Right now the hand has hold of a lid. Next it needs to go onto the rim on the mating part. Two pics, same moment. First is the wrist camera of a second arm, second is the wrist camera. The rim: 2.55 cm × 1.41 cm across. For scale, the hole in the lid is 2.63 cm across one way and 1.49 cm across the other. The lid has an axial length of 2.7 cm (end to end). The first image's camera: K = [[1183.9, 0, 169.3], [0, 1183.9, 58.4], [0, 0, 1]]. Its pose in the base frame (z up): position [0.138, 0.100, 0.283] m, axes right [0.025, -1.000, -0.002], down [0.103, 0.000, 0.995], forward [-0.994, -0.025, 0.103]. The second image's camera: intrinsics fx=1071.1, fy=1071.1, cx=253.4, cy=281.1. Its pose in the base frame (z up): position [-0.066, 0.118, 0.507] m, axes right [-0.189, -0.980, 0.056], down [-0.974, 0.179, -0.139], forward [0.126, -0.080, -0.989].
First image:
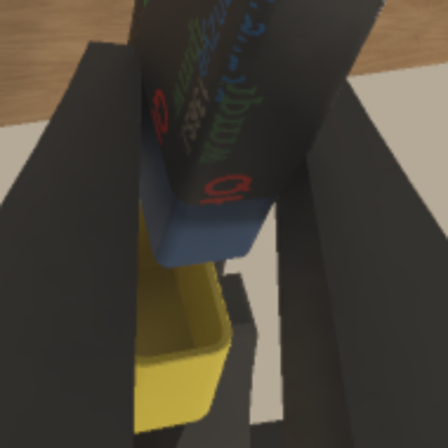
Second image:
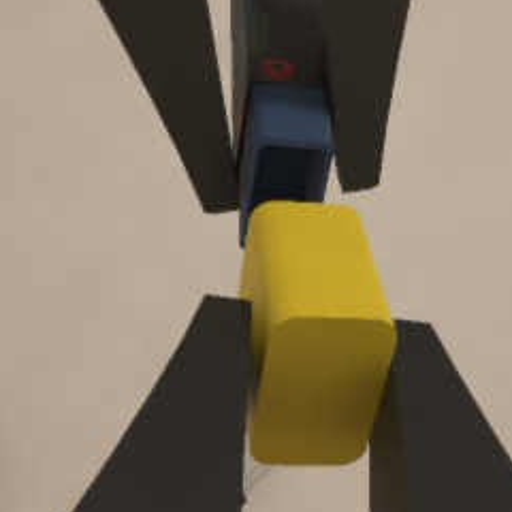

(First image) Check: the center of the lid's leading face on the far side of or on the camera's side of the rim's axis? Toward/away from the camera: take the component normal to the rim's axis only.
Camera's side

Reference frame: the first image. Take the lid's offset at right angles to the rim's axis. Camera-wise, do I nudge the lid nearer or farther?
farther

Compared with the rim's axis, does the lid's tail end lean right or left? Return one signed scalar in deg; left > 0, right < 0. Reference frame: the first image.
-5

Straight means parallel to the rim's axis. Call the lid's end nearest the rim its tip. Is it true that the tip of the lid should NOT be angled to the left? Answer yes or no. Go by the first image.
yes
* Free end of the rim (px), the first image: (184, 182)
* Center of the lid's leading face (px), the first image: (160, 274)
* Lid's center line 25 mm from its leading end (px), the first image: (147, 341)
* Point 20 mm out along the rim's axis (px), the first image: (160, 246)
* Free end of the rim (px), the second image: (284, 199)
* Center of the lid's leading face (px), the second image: (294, 276)
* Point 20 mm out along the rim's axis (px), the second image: (290, 269)
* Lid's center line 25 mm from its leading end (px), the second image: (317, 384)
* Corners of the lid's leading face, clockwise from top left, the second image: (251, 198), (365, 204), (333, 345), (230, 342)
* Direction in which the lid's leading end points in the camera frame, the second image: [-0.10, -0.62, 0.78]
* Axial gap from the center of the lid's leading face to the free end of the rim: 2.47 cm
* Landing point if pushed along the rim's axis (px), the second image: (287, 187)
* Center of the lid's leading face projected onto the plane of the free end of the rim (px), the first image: (189, 197)

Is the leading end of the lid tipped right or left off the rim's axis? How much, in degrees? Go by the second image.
Left, 5°

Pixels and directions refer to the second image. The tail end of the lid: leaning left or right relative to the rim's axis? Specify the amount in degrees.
Right, 5°
